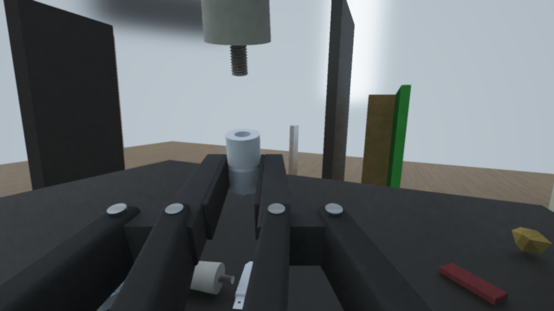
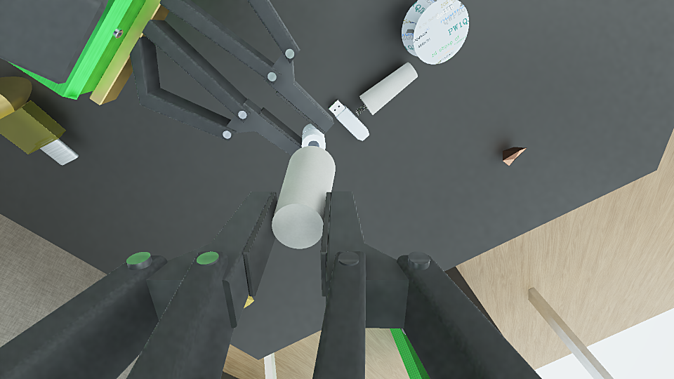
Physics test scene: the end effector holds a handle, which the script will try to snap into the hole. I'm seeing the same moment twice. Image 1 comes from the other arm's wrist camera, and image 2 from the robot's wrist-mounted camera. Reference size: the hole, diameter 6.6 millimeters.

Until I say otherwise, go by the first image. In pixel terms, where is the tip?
(239, 74)
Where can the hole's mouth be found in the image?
(242, 134)
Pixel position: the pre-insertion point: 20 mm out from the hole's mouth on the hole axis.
(239, 81)
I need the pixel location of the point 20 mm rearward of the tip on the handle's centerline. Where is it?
(236, 9)
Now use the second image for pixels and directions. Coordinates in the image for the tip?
(313, 161)
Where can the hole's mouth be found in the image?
(313, 146)
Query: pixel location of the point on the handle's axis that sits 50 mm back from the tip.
(302, 205)
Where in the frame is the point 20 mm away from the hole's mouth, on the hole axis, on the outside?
(314, 158)
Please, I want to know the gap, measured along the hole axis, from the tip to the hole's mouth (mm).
22.6 mm
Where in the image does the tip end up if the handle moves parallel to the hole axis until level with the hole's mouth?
(313, 146)
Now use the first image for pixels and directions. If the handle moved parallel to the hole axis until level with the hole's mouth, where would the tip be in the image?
(243, 134)
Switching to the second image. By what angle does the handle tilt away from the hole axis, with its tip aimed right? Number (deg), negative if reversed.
5
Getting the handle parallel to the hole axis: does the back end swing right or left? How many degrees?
right, 5 deg
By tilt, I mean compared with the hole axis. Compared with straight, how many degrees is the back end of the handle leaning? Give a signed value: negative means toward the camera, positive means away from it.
-3°
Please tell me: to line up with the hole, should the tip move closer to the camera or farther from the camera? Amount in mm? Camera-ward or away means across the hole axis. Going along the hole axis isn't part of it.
closer, 0.2 mm
